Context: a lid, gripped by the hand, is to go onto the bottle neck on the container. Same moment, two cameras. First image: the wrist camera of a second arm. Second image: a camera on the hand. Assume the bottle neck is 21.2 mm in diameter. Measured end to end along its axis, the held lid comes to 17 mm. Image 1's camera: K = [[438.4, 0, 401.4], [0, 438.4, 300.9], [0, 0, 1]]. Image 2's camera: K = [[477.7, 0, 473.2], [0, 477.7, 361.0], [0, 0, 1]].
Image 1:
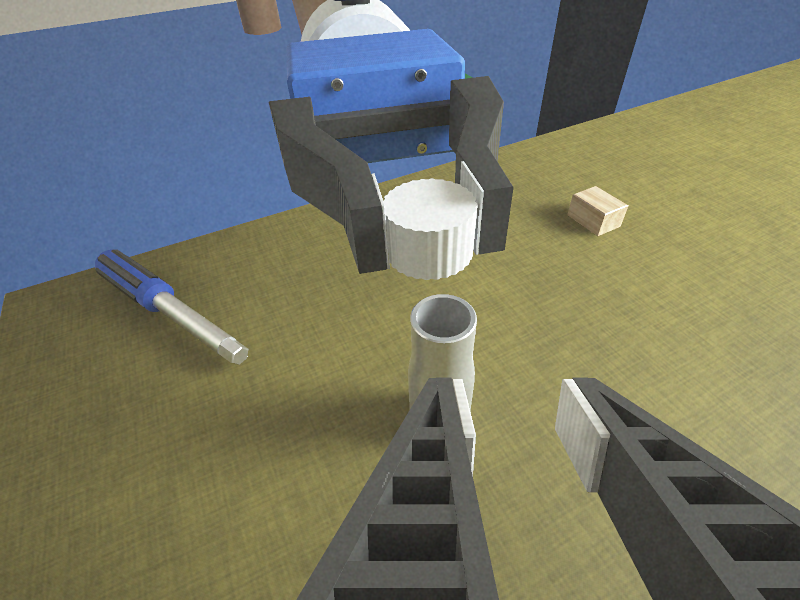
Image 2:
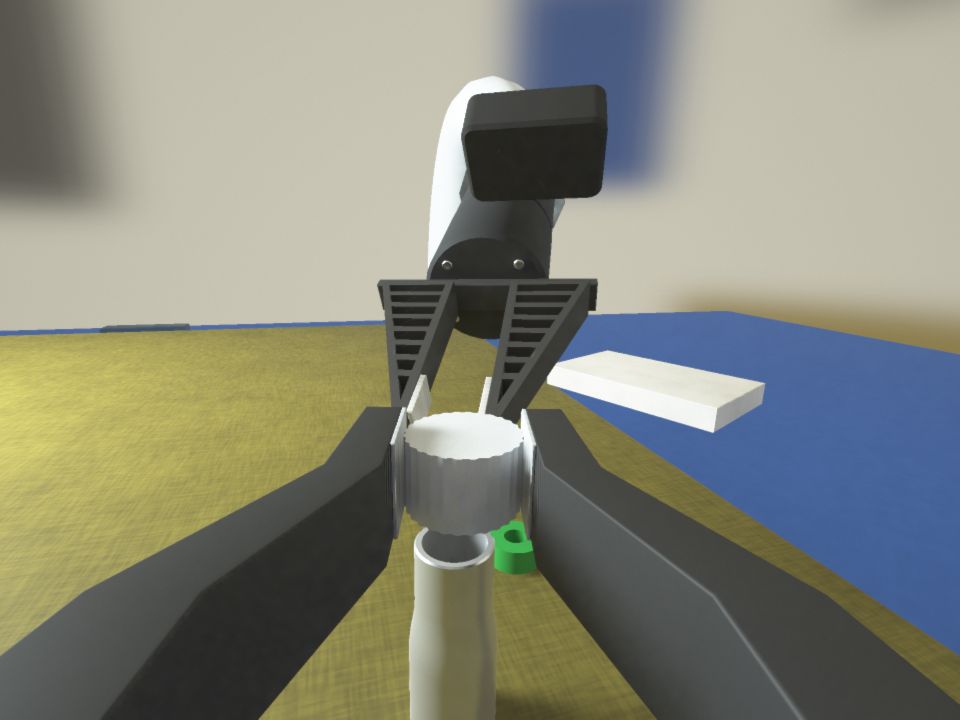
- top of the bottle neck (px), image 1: [443, 316]
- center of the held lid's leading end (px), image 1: [429, 250]
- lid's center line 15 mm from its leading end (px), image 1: [429, 208]
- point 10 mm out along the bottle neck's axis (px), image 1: [444, 294]
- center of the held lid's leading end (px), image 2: [462, 501]
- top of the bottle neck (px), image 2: [454, 541]
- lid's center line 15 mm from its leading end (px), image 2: [463, 440]
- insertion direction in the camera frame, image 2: [-0.02, 0.97, 0.25]
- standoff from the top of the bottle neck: 18.4 mm
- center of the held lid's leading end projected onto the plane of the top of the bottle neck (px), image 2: [461, 570]
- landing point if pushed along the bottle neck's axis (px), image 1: [428, 293]
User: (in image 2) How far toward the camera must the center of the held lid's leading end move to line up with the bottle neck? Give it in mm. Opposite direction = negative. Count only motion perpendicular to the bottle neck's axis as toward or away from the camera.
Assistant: -11.3
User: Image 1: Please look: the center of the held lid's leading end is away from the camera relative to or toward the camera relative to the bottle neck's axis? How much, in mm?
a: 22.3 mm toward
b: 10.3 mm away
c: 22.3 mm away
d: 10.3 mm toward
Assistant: b
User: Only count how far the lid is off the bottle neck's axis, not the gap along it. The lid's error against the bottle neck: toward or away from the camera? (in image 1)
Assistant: Away
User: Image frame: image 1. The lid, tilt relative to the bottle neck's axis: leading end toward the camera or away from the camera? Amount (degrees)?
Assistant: 0°
